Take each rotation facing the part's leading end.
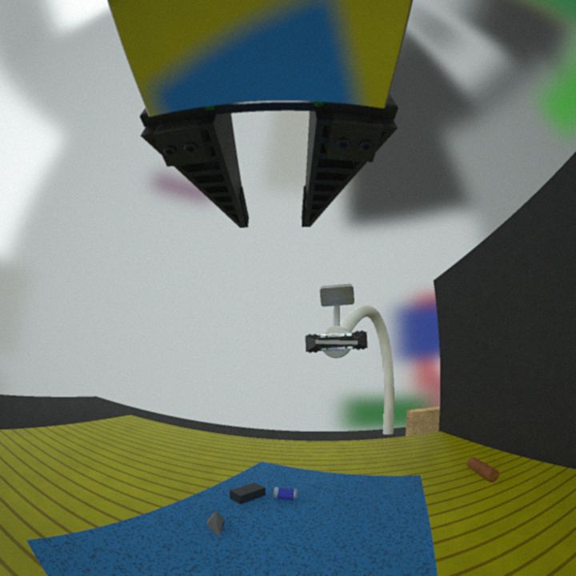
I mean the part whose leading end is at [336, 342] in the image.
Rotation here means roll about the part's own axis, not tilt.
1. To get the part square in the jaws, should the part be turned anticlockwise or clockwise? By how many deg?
5 degrees anticlockwise
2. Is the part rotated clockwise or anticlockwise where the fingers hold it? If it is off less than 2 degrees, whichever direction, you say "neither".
clockwise
